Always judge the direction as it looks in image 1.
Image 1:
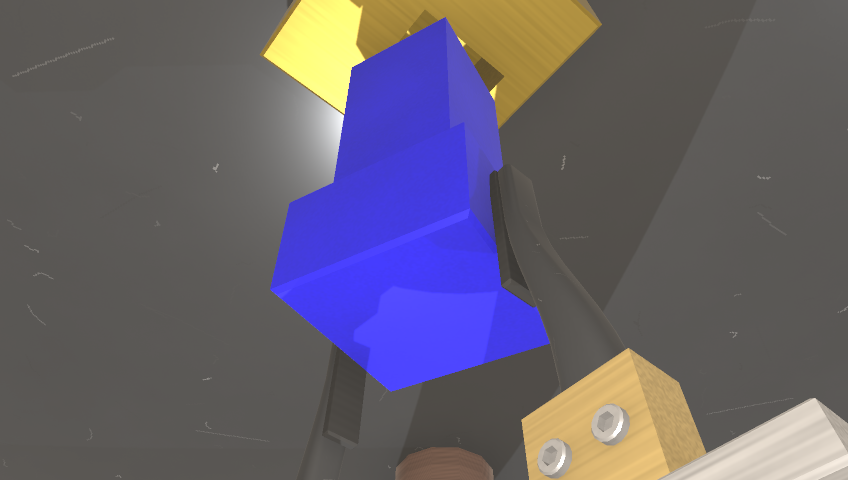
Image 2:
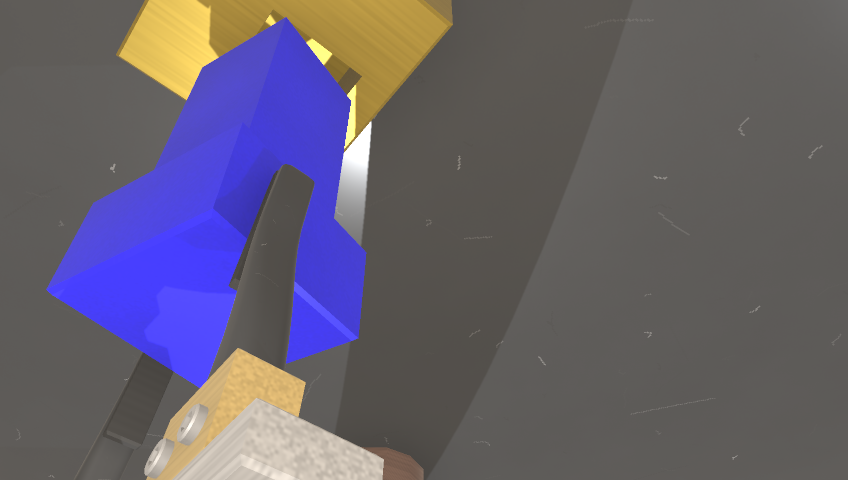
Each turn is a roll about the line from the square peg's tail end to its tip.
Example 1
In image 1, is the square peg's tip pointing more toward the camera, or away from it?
away
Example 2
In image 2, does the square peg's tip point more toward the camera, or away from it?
away
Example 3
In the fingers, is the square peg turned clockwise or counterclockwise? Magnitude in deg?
20.3° clockwise
